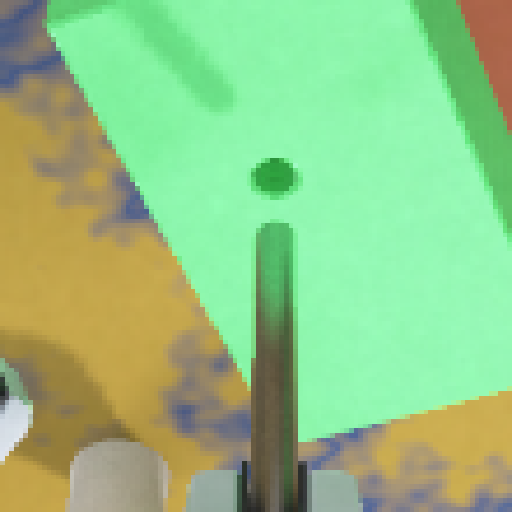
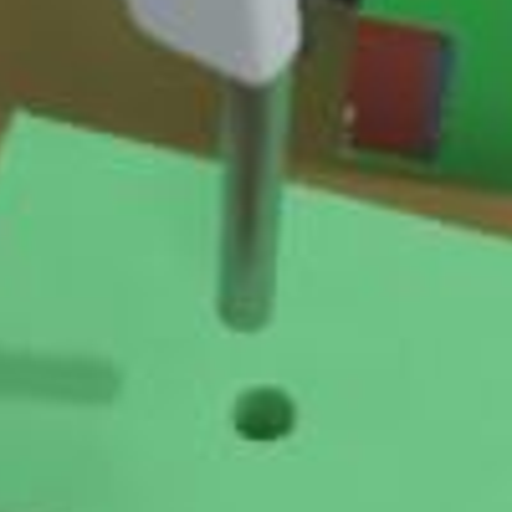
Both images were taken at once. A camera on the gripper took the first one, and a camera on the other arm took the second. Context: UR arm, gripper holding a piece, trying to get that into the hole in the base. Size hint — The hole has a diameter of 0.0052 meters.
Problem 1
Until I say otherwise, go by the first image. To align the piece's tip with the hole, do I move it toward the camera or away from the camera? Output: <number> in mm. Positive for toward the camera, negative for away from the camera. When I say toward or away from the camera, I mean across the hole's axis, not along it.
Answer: -2.3
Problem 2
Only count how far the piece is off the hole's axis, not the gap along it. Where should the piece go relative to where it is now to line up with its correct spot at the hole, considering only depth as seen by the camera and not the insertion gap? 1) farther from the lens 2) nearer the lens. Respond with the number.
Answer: 1
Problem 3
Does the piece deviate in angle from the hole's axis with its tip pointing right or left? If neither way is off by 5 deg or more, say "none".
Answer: none
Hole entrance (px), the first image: (274, 178)
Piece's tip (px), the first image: (275, 237)
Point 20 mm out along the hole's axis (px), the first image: (274, 300)
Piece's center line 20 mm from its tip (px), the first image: (274, 370)
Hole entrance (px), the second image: (262, 410)
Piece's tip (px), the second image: (245, 307)
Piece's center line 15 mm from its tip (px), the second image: (251, 193)
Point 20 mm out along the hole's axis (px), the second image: (272, 268)
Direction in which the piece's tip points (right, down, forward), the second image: [0.02, 0.63, 0.78]
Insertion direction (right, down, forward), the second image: [0.02, 0.63, 0.78]
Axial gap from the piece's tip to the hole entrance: 12.4 mm
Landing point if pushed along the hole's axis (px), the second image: (240, 393)
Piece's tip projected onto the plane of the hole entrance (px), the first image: (275, 163)
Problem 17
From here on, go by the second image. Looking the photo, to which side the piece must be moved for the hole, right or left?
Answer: Right
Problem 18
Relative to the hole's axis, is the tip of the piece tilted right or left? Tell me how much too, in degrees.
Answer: 0 deg
